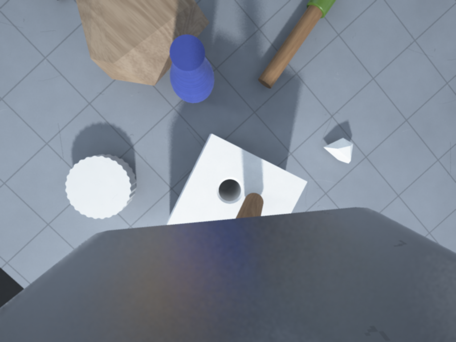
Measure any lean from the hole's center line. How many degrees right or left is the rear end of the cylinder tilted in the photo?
14° left.
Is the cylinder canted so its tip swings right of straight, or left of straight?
Right
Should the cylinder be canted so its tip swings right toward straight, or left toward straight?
Left
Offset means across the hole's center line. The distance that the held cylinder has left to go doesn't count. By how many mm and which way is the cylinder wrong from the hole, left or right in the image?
13.9 mm right
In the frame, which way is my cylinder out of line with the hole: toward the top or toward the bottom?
bottom
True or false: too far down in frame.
True
